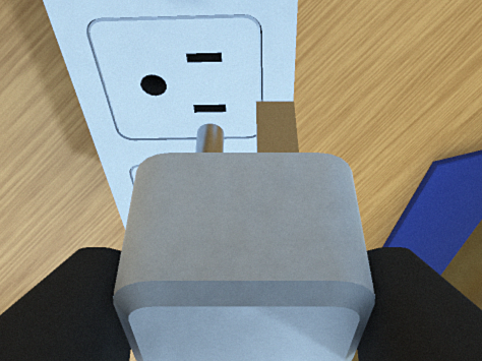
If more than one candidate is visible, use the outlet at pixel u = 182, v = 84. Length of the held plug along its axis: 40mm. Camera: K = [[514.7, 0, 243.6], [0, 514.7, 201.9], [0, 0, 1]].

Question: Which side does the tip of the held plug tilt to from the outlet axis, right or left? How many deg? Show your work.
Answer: Tip at (244, 131)
30 mm back along its center line: (244, 278)
If it were straight, that would be at (240, 278)
The difference has a component of 3.4 px right
At about 7.15 px/mm, that's 3.4 / 7.15 = 0.5 mm
Its tail end leans asin(0.5 / 30) = 1° that way, so its tip points left
Final answer: Left, 1 deg

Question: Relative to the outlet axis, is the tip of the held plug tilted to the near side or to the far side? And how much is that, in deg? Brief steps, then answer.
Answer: Tip at (244, 131)
30 mm back along its center line: (244, 278)
If it were straight, that would be at (240, 278)
The difference has a component of 0.3 px to the near side
At about 3.83 px/mm, that's 0.3 / 3.83 = 0.1 mm
Its tail end leans asin(0.1 / 30) = 0° that way
Final answer: 0 deg

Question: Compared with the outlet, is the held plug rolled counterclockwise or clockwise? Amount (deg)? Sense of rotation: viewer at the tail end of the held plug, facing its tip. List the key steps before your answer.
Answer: Across its tip, its midline runs from (197, 131) to (290, 131)
Matched to the outlet, that would run from (197, 133) to (290, 130)
So it's rolled about 2° clockwise
Final answer: Clockwise, 2 deg

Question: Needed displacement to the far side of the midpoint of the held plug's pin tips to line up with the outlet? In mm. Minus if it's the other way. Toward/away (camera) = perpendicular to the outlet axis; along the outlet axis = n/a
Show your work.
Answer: Tip at (244, 131), outlet at (182, 84)
Gap along the axis ≈ 17.8 mm
Pushed straight in, it lands at (245, 70)
Its miss has a component of 20.8 px to the near side
Scale that way ≈ 4.08 px/mm
Offset = 20.8 / 4.08 = 5.1 mm
Final answer: +5.1

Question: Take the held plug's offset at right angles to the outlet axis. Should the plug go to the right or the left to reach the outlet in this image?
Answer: The left

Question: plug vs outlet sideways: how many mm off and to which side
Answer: 12.4 mm, right

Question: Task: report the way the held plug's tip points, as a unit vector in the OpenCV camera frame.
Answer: [0.00, -0.77, 0.64]
